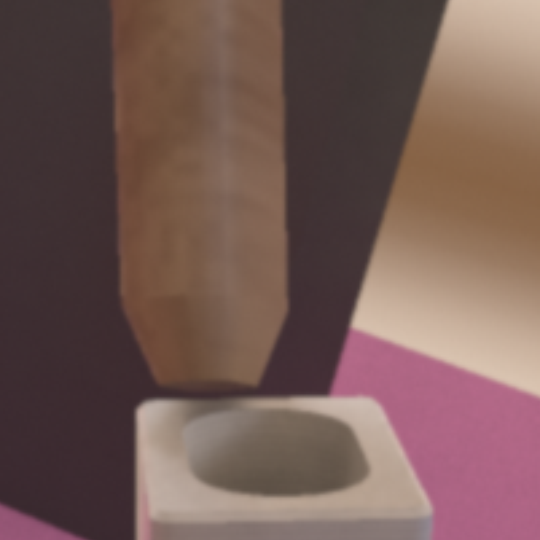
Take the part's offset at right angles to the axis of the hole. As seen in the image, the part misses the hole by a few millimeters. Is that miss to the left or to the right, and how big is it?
To the left, 3.5 mm

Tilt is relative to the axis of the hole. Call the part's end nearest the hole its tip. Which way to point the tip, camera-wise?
Away from the camera.

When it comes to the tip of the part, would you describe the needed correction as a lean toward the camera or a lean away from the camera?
Away

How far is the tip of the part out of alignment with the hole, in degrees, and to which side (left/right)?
2 degrees, right

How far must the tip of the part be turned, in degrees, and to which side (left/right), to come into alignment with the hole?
2 degrees, left

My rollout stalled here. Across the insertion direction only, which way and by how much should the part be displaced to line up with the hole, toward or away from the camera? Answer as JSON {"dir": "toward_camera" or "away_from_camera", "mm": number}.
{"dir": "toward_camera", "mm": 6.8}

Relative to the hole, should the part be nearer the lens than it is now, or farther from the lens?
Nearer
